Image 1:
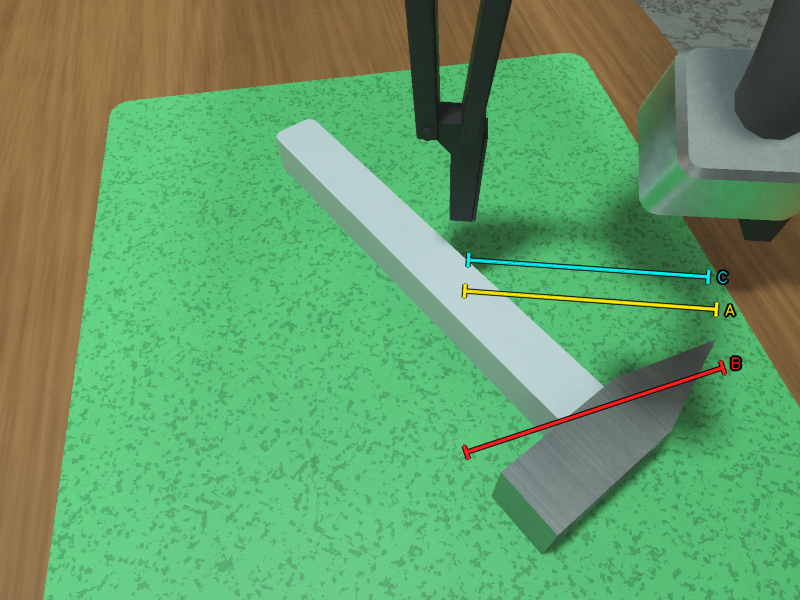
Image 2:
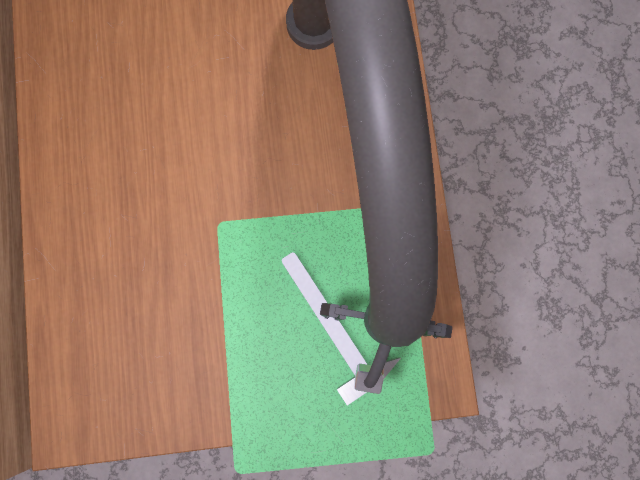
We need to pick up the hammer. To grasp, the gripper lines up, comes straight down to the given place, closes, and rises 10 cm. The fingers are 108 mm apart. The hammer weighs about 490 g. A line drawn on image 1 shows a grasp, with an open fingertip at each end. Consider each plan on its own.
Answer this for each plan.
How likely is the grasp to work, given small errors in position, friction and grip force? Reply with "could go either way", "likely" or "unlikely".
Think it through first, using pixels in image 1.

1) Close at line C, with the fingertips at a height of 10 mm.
Open fingertips: [468, 260] and [708, 276]
Way in: a finger hits the hammer at [462, 256].
Answer: unlikely

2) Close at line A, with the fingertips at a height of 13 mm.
Open fingertips: [464, 290] and [716, 309]
Way in: a finger hits the hammer at [463, 292].
Answer: unlikely
